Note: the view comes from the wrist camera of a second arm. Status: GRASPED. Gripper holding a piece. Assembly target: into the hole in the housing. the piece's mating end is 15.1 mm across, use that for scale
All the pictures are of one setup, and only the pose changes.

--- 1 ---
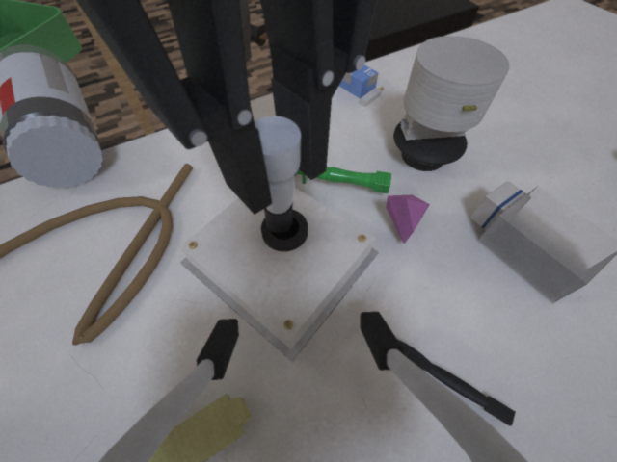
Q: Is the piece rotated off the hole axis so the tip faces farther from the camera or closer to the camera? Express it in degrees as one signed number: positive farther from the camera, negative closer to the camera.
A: 4
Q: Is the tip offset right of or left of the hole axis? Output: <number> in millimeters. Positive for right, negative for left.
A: -2.6
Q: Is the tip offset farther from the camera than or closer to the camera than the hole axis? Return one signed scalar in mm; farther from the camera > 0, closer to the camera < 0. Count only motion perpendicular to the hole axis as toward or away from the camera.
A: -0.1
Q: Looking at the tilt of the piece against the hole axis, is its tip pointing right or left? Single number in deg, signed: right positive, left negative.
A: -2

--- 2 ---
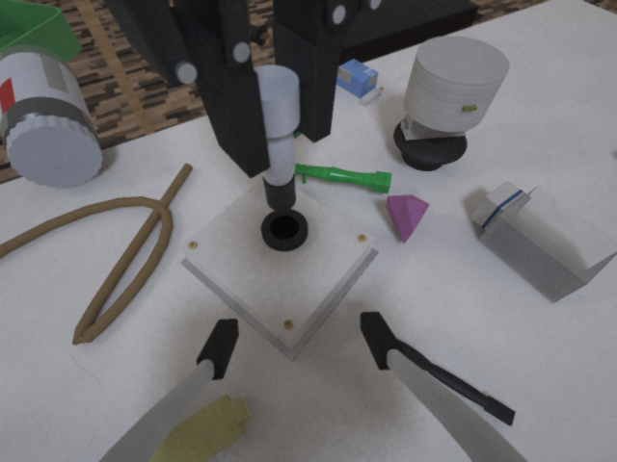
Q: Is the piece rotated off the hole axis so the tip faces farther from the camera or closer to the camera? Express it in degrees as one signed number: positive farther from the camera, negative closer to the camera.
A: 0
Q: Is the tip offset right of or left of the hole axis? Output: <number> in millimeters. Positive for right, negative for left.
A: 0.0
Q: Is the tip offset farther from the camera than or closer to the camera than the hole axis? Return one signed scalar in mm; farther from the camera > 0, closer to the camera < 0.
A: 0.0
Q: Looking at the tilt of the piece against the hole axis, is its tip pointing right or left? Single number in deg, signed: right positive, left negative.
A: 0
